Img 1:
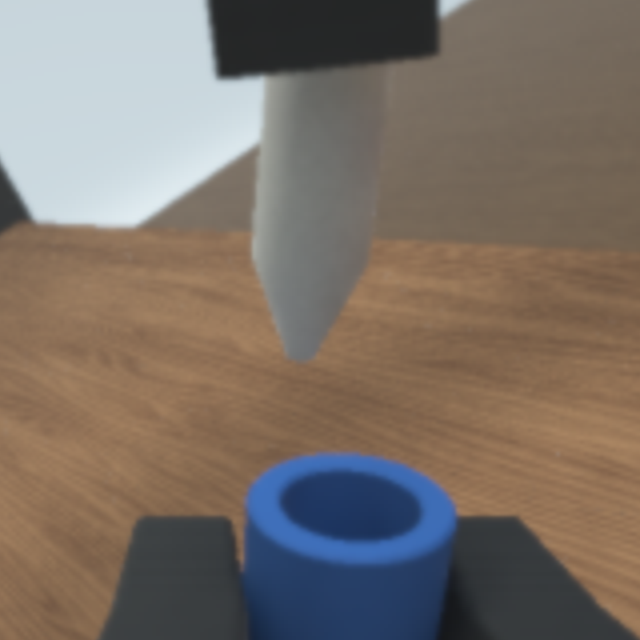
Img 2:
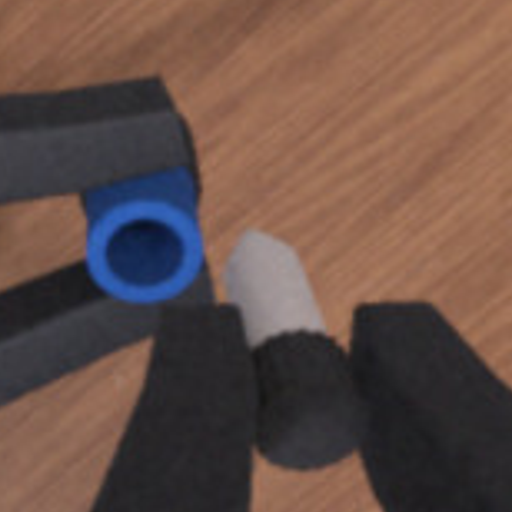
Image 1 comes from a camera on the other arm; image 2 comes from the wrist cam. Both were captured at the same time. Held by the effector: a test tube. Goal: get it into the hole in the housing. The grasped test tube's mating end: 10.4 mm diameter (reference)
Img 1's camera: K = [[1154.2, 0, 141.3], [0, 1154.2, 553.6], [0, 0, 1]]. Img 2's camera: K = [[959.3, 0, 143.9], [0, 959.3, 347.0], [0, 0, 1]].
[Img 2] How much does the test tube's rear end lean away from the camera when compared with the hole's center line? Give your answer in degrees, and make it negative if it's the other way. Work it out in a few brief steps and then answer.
Tip at [250, 237]
30 mm back along its center line: [292, 368]
If it were straight, that would be at [282, 365]
The difference has a component of 4.5 px further from the camera
At about 6.75 px/mm, that's 4.5 / 6.75 = 0.7 mm
Its rear end leans asin(0.7 / 30) = 1° that way, so its tip points nearer to the camera
Final answer: 1
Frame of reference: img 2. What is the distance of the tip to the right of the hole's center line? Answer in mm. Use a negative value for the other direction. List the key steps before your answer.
Tip at [250, 237], hole at [145, 254]
Gap along the axis ≈ 6.4 mm
Pushed straight in, it lands at [245, 215]
Its miss has a component of 104.8 px to the right
Scale that way ≈ 6.75 px/mm
Offset = 104.8 / 6.75 = 15.5 mm
Final answer: 15.5
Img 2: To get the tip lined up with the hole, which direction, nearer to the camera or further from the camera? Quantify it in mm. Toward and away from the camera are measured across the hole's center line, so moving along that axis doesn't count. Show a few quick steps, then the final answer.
Img 2: tip at [250, 237], hole at [145, 254]
Img 1: tip at [300, 356], hole at [351, 501]
Let g be the gap along the axis, d the offset away from img 2's camera, and s the offset to the right in img 2
s ≈ 15.5 mm
In img 2 it looks -1.4 mm out along the axis: 0.51 g + 0.86 d - 0.09 s = -1.4
In img 1 it looks 13.0 mm out along the axis: 0.86 g + 0.08 d + 0.5 s = 13.0
Solving: g = 6.5 mm, d = -3.8 mm
Final answer: further, 3.8 mm
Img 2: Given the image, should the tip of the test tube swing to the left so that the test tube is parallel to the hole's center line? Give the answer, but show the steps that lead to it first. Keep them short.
Tip at [250, 237]
30 mm back along its center line: [292, 368]
If it were straight, that would be at [282, 365]
The difference has a component of 8.9 px to the right
At about 8.66 px/mm, that's 8.9 / 8.66 = 1.0 mm
Its rear end leans asin(1.0 / 30) = 2° that way, so its tip points to the left
Final answer: no
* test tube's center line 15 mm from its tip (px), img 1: [316, 193]
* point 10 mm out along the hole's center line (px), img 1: [363, 395]
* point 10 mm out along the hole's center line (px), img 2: [147, 290]
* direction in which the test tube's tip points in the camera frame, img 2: [-0.07, -0.60, 0.80]
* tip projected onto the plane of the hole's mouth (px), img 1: [295, 417]
